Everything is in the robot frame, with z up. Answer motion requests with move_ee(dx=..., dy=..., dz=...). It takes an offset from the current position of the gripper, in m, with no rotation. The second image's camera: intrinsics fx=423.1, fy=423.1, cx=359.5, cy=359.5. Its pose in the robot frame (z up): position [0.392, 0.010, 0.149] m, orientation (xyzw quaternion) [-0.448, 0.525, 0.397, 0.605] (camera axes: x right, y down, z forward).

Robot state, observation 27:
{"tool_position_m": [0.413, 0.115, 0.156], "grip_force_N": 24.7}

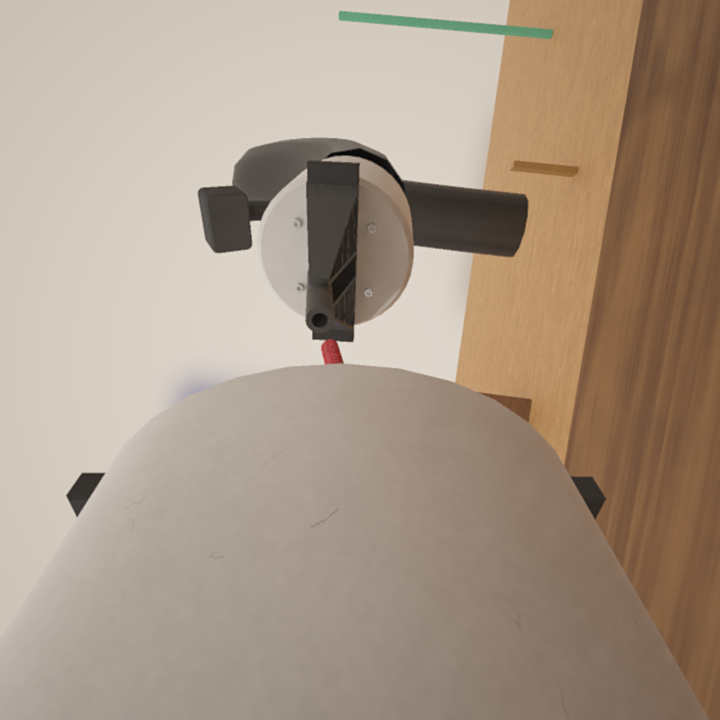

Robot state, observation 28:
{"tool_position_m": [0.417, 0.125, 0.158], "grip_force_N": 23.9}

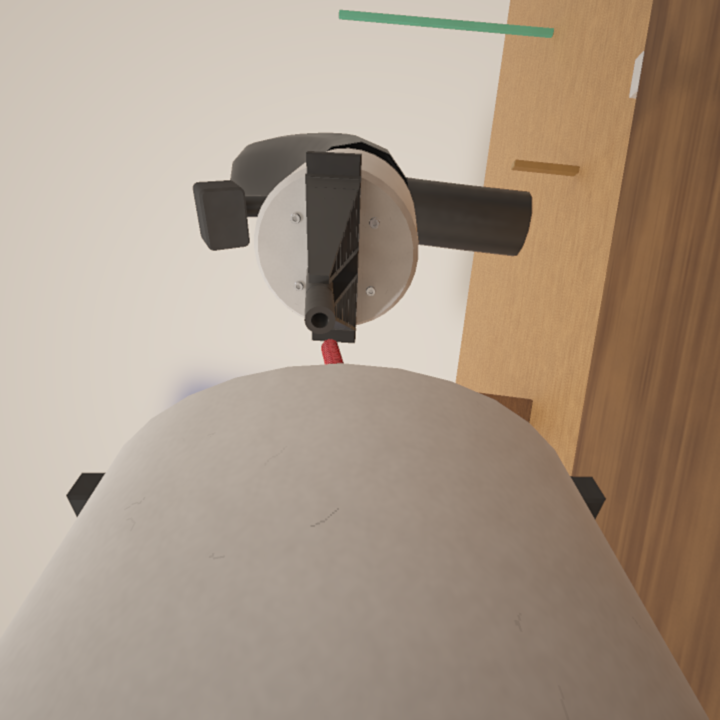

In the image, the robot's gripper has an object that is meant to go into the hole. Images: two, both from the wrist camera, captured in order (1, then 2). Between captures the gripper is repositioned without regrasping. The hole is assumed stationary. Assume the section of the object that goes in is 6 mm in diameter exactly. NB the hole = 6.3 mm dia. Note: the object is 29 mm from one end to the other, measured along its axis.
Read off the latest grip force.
23.9 N

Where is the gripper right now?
[0.417, 0.125, 0.158]
